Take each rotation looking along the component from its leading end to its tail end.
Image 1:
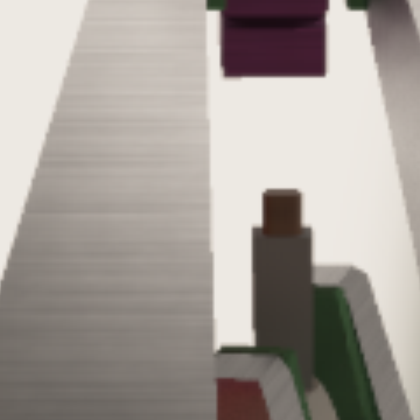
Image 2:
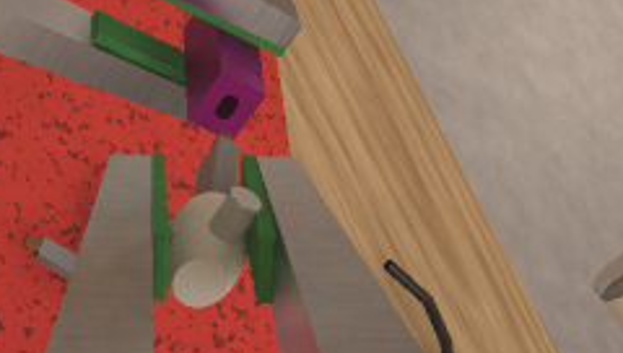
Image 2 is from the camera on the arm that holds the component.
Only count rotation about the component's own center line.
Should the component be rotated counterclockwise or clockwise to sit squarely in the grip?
Clockwise
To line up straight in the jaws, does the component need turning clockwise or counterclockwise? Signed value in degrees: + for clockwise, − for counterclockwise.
27
